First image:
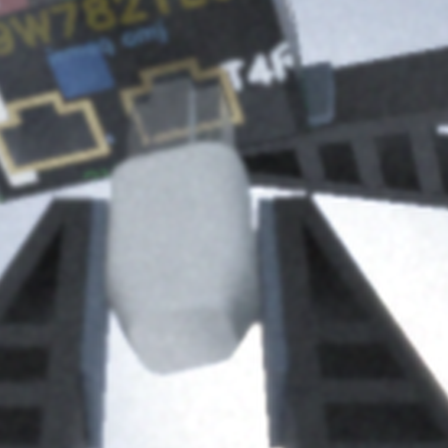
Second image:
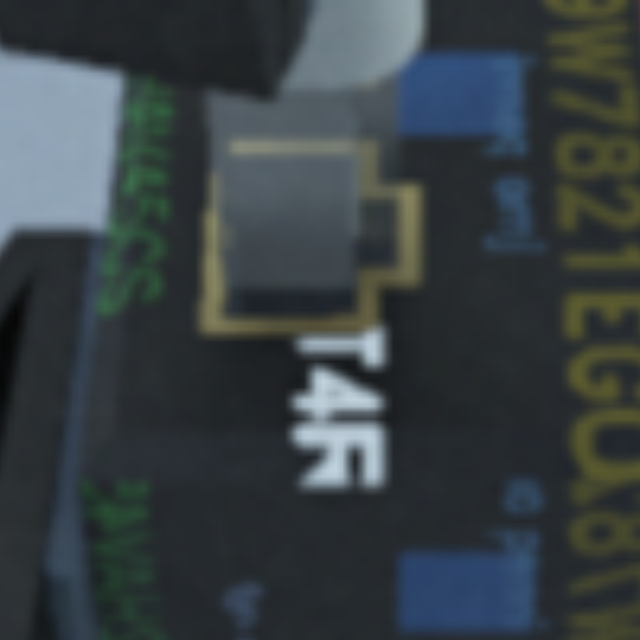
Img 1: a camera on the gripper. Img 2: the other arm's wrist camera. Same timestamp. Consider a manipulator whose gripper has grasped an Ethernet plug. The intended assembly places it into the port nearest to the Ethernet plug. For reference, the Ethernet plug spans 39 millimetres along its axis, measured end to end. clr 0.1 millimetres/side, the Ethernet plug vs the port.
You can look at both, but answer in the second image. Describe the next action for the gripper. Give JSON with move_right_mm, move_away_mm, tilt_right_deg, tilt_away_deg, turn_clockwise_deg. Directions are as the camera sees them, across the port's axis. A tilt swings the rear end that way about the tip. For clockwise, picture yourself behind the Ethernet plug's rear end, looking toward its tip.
{"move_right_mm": 0.0, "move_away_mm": 0.0, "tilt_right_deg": 0, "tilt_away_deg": 0, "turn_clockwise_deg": 0}
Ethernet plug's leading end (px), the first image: (182, 115)
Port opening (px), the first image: (182, 106)
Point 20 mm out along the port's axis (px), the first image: (182, 207)
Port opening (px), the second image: (292, 234)
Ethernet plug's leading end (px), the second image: (291, 207)
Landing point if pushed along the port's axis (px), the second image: (292, 234)
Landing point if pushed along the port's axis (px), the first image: (182, 106)
